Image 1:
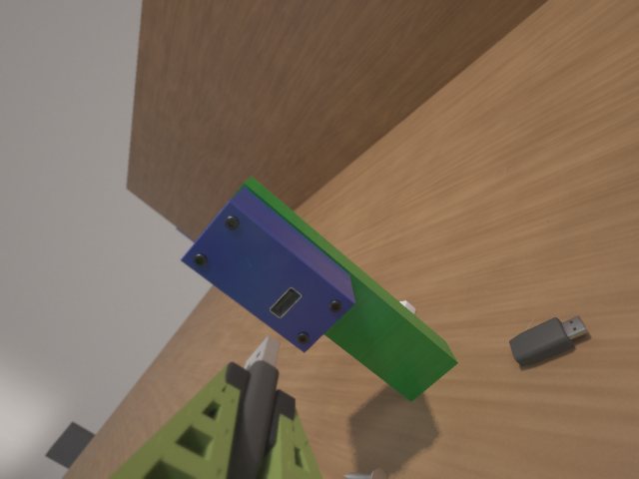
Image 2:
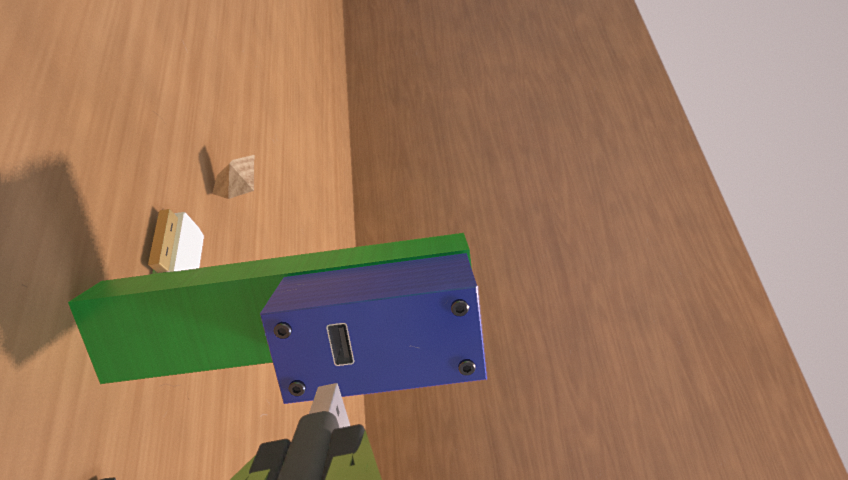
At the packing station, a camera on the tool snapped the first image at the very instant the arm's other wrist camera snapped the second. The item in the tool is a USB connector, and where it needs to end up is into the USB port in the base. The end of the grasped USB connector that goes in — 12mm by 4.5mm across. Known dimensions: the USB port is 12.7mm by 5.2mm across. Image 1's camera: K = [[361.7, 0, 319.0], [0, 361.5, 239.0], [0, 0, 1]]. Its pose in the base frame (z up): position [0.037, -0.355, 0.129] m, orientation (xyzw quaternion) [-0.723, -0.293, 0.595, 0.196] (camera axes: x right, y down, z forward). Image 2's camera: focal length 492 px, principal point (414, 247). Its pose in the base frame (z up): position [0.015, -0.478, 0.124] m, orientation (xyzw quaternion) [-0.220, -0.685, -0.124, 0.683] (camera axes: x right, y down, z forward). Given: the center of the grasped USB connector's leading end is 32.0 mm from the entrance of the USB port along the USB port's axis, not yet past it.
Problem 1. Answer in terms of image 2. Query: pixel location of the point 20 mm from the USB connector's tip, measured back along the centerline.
(318, 472)
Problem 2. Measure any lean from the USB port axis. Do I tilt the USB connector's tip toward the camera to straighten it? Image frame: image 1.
No.
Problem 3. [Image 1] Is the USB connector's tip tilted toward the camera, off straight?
Yes.
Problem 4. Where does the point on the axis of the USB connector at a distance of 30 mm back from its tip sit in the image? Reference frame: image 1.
(239, 439)
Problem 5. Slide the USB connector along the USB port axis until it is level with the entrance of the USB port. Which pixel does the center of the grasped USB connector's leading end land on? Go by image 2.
(351, 336)
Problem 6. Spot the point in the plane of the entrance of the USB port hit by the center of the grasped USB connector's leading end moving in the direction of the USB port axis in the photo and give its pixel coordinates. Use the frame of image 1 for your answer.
(275, 300)
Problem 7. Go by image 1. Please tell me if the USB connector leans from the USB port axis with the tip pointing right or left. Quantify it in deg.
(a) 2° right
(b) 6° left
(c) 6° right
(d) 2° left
a
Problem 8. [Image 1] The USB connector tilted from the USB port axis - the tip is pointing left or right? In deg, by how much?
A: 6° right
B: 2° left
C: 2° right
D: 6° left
C
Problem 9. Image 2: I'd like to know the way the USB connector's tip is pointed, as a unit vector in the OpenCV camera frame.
[0.00, -0.27, 0.96]
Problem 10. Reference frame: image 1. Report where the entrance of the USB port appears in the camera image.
(285, 302)
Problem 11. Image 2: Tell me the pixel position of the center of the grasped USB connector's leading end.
(334, 408)
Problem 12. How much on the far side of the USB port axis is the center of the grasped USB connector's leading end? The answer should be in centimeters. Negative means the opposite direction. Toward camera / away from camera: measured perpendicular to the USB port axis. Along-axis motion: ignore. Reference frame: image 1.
0.00
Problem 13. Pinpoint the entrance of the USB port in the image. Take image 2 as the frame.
(340, 344)
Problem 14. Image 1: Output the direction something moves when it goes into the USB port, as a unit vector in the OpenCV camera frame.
[-0.01, -0.32, 0.95]
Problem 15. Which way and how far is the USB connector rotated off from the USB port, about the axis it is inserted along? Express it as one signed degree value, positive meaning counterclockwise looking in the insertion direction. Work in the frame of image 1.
+5°
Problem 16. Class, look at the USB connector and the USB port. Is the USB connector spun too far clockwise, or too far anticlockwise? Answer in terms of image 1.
anticlockwise
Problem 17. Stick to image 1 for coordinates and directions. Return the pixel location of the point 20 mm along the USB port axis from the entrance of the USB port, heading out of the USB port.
(280, 332)
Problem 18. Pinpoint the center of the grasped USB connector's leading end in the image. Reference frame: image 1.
(263, 352)
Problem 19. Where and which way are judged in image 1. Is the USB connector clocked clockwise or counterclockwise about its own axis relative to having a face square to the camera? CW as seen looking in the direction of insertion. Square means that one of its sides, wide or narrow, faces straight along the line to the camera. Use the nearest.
Clockwise
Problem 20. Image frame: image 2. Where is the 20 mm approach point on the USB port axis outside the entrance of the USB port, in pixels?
(329, 385)
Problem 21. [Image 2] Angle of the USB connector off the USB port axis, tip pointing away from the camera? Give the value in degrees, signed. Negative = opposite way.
+3
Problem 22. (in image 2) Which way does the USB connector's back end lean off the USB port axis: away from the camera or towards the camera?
Towards
